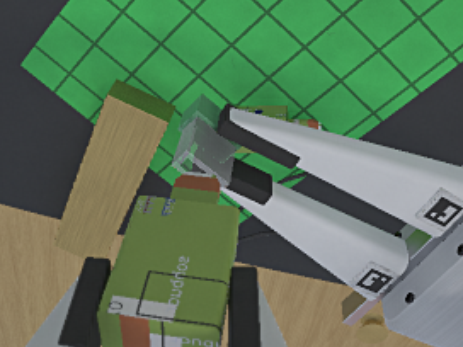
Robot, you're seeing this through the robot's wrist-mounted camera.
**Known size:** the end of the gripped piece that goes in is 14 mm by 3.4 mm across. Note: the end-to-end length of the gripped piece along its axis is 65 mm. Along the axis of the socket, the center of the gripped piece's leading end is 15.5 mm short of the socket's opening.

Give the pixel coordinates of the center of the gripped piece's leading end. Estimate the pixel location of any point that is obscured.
[200, 175]

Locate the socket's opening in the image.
[200, 175]

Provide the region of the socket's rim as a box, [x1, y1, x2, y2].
[179, 158, 220, 191]

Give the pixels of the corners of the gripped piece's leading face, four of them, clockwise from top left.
[186, 171], [214, 174], [214, 180], [186, 176]

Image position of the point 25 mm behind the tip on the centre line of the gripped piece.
[186, 229]

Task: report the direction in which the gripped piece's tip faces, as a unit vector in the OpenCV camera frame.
[0.14, -0.58, 0.80]

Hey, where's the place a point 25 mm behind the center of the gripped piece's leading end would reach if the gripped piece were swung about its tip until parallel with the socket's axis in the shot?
[187, 226]

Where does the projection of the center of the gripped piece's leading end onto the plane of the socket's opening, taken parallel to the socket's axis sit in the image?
[207, 149]

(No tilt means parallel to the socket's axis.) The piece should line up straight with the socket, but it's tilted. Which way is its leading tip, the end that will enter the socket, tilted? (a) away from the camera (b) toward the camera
b

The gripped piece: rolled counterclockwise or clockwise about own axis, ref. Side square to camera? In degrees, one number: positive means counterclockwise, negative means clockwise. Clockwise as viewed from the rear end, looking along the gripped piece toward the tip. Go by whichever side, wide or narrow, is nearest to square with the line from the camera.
+10

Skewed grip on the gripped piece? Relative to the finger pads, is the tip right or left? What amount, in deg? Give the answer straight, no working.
6° right

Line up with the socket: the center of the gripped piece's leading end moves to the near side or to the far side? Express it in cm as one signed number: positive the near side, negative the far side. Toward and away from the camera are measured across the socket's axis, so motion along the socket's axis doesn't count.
-1.13

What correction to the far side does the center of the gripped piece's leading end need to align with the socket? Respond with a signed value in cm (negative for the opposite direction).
+1.13

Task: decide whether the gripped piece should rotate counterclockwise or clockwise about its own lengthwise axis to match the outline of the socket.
clockwise

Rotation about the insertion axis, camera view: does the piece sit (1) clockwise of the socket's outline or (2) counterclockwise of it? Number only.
2
